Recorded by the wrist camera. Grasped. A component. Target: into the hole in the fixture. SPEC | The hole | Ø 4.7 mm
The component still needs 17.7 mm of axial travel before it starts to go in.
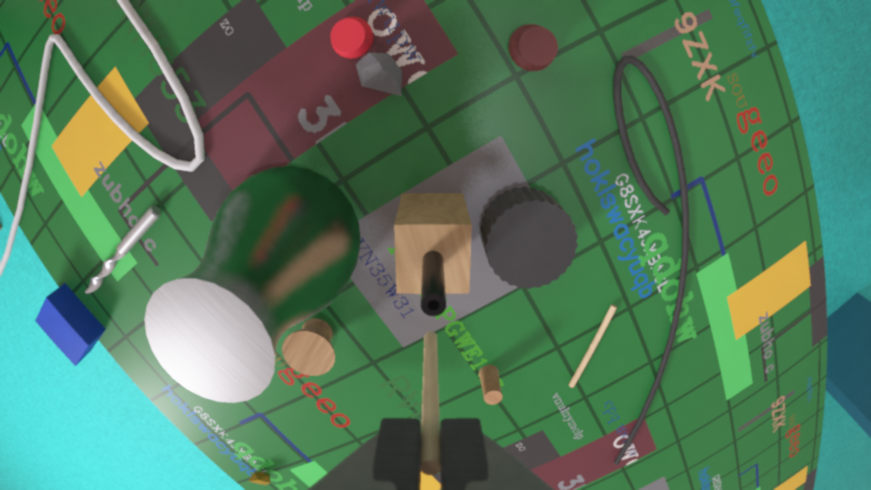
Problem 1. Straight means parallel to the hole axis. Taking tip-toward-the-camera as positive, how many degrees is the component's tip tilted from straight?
-9 degrees
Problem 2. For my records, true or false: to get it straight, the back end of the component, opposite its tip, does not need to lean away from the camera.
False
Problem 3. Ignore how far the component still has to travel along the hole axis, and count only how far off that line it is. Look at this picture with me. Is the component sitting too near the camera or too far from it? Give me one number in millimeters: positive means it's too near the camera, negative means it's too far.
-3 mm
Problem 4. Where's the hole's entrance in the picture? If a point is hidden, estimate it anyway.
(433, 305)
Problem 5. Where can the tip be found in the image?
(430, 337)
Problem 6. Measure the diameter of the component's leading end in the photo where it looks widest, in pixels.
13
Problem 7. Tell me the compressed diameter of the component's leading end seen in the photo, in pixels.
11
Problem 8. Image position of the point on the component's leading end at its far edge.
(430, 342)
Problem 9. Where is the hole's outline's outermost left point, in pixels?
(427, 305)
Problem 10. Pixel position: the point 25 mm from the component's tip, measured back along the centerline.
(430, 370)
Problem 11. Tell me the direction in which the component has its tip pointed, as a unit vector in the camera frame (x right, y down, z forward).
[0.00, -0.21, 0.98]
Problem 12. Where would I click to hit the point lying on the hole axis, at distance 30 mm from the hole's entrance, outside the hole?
(434, 350)
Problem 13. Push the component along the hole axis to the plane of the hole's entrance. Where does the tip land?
(430, 311)
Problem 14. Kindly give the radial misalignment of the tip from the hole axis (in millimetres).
3
